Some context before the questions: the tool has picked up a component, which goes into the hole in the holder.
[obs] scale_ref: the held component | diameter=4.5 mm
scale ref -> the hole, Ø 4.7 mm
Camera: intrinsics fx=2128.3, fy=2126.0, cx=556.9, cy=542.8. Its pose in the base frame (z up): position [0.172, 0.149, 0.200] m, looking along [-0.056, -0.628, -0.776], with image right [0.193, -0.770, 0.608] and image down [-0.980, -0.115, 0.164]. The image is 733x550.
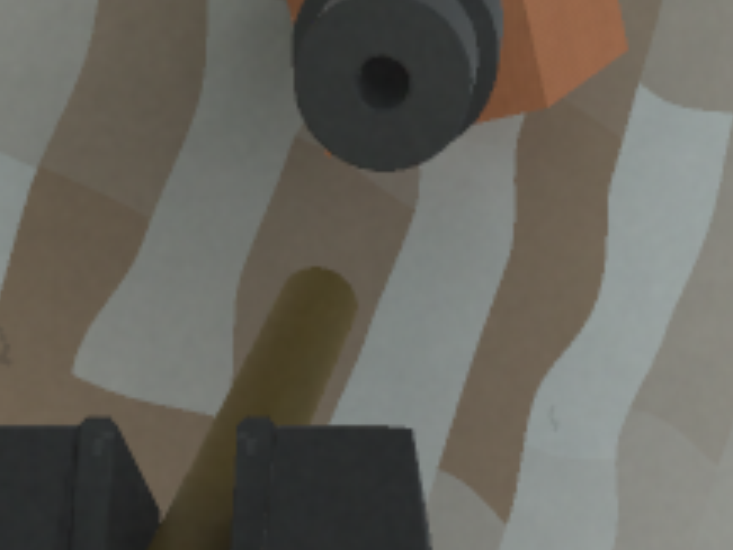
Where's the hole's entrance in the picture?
(382, 83)

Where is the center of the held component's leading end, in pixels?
(318, 303)

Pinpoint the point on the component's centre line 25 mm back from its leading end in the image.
(220, 512)

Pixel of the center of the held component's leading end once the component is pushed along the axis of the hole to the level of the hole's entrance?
(399, 90)

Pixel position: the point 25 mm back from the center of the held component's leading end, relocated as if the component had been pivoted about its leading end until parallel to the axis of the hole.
(264, 446)

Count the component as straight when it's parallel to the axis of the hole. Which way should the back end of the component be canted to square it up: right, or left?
It should be canted right.

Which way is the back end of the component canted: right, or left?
It's canted left.

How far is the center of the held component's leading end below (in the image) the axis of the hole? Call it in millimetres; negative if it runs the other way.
1

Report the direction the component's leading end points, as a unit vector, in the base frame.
[0.45, -0.55, -0.70]

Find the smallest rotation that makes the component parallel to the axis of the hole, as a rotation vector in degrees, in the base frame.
[3, 8, -4]

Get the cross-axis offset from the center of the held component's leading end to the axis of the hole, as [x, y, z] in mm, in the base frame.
[0.3, 1.3, -0.8]

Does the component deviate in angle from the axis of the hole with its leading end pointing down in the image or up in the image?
up

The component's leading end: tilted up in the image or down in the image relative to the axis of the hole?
up

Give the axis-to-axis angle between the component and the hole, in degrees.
9°
